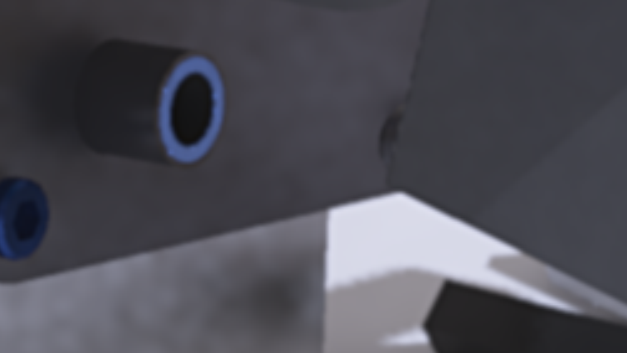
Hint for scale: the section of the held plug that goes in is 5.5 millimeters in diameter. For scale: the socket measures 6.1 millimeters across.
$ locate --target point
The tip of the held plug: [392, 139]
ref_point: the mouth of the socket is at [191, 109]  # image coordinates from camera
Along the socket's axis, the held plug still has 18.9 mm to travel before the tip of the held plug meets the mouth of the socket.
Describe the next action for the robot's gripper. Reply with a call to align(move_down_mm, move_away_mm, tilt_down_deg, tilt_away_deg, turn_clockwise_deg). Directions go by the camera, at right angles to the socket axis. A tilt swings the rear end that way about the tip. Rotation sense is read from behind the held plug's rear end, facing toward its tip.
align(0.2, 0.1, 0, 0, 0)
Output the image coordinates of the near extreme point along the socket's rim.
[169, 105]
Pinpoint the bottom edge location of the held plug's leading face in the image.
[389, 165]
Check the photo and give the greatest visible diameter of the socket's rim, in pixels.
77
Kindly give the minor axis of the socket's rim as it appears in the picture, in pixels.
45
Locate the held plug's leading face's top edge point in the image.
[396, 114]
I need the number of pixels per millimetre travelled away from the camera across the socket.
7.5
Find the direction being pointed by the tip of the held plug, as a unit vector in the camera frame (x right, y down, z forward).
[-0.78, -0.06, 0.62]
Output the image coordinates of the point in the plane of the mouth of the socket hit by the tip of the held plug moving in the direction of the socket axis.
[191, 107]
